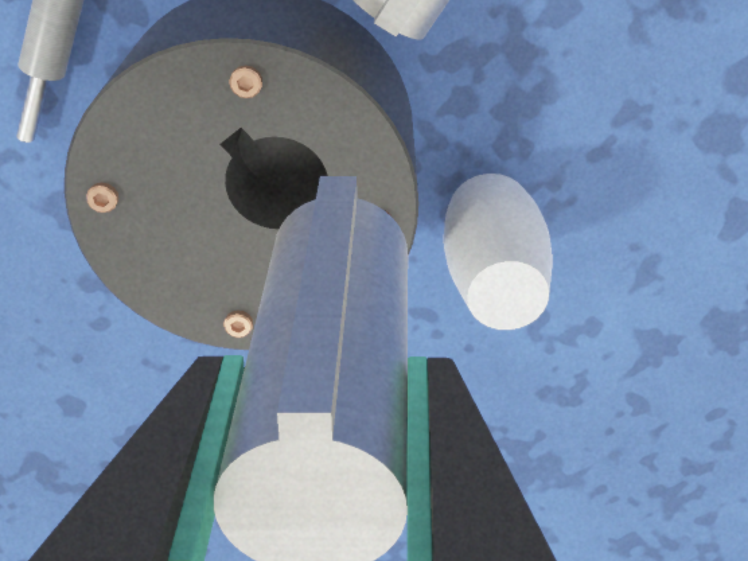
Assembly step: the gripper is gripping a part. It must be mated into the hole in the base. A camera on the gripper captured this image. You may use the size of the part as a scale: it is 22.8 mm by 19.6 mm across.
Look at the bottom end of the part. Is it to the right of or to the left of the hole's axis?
Right
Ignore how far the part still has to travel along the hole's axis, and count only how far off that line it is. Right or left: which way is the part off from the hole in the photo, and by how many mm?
Right, 12 mm
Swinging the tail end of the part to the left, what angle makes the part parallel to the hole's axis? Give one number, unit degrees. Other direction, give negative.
-1
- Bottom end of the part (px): [341, 254]
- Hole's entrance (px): [277, 184]
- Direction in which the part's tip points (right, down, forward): [0.01, -0.48, 0.88]
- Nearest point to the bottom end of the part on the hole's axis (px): [247, 314]
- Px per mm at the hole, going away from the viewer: 4.6
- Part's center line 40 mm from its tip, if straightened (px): [326, 447]
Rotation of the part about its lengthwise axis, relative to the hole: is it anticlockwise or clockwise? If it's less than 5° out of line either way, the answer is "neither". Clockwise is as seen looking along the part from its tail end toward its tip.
Clockwise
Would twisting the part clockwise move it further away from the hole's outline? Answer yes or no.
Yes
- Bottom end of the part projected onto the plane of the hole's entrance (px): [350, 133]
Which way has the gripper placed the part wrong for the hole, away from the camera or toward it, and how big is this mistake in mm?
Toward the camera, 13 mm.
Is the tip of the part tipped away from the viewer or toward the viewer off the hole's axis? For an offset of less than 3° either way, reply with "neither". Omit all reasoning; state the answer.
neither
